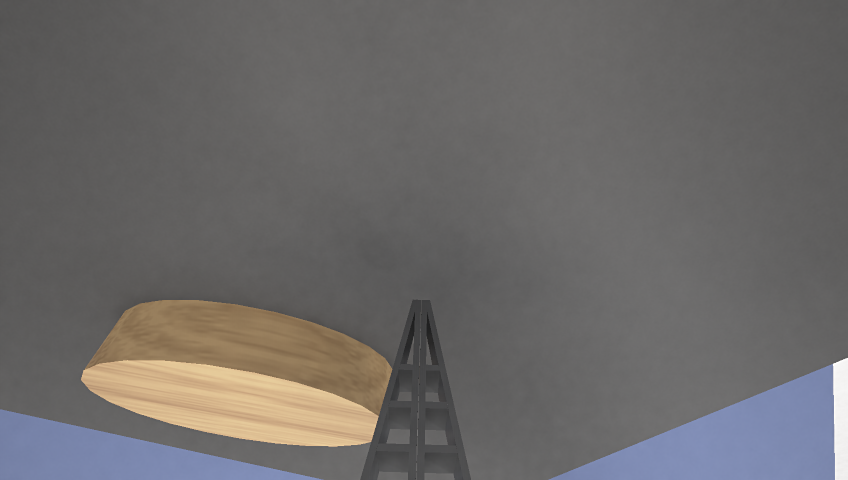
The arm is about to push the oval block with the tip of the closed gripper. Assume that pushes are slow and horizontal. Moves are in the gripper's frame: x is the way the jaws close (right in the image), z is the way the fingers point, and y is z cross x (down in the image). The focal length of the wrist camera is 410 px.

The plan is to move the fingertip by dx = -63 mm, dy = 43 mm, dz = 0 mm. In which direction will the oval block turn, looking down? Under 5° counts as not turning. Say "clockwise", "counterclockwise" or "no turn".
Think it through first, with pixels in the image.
The push goes from [421, 311] to [266, 371].
In the image, it goes mostly left.
The center of mass is at [256, 378].
The push's line passes through the center of mass.
Pushing left, through the center of mass, slides it with almost no turn.
Answer: no turn
